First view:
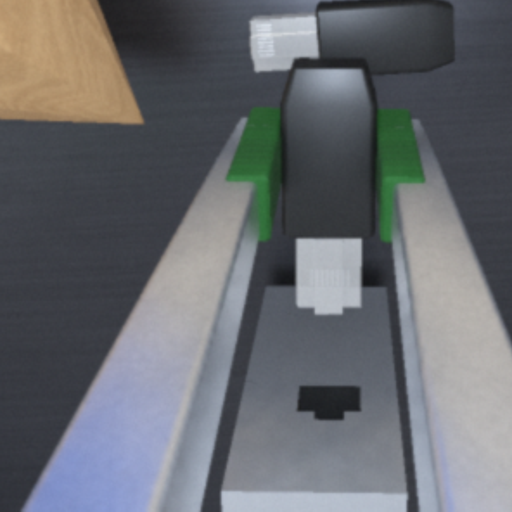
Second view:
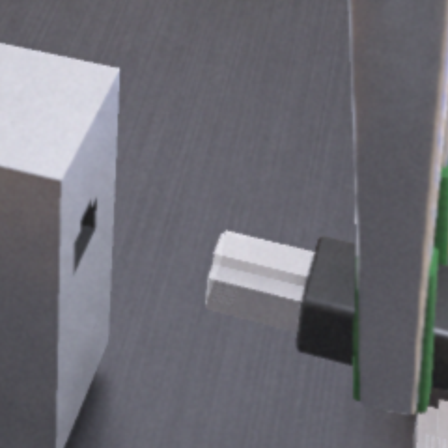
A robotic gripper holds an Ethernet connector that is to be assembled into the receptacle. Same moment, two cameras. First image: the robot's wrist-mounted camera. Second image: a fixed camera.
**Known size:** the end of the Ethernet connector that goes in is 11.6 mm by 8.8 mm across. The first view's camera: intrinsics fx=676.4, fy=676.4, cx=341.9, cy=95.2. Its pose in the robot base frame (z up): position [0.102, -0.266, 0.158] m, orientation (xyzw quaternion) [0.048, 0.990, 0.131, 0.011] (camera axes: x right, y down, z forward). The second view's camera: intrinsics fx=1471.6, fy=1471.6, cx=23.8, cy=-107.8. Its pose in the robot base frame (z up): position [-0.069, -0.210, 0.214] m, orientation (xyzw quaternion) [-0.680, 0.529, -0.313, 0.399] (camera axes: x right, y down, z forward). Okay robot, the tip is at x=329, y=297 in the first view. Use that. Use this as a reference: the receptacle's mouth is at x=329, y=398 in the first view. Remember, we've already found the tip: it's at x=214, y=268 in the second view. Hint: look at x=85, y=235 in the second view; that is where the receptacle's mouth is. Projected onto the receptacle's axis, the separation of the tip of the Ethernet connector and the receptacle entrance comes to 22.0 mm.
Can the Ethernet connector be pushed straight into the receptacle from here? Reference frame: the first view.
Yes. It's lined up and straight, so slide it straight in.
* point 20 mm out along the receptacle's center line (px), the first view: x=329, y=308
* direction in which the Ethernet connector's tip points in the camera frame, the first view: [-0.01, 0.97, 0.26]
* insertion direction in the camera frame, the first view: [-0.01, 0.97, 0.26]
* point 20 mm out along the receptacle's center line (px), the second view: x=202, y=264
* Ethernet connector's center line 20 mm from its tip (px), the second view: x=338, y=299
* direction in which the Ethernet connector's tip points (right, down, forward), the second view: [-0.94, -0.17, 0.30]
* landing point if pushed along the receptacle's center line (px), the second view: x=85, y=236
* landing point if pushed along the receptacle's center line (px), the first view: x=329, y=397
